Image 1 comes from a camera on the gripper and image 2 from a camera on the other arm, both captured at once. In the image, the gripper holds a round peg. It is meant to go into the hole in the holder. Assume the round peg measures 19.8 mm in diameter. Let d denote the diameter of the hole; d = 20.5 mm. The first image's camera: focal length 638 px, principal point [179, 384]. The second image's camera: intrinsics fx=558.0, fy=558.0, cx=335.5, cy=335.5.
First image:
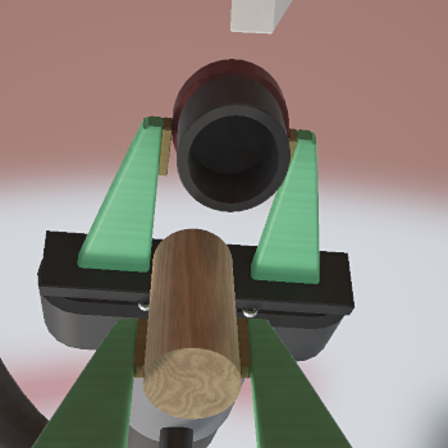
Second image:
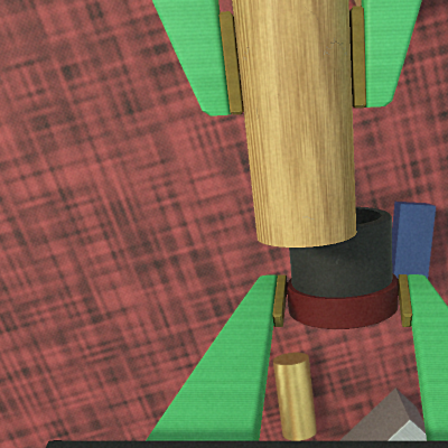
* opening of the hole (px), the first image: [233, 161]
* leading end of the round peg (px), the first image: [192, 263]
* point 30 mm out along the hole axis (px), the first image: [240, 230]
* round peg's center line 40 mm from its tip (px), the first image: [192, 372]
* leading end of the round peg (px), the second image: [307, 234]
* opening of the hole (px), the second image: [339, 216]
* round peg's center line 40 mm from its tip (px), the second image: [291, 3]
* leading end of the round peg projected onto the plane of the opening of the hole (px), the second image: [307, 245]
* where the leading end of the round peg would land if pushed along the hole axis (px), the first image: [192, 258]

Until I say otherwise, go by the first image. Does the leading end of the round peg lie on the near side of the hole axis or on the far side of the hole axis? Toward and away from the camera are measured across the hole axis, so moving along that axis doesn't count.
far side

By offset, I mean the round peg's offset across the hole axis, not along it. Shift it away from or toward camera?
Toward

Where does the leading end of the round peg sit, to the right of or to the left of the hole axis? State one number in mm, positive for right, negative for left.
-11

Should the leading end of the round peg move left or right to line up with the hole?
right

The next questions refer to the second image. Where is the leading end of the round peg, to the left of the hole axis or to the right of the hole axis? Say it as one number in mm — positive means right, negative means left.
-7
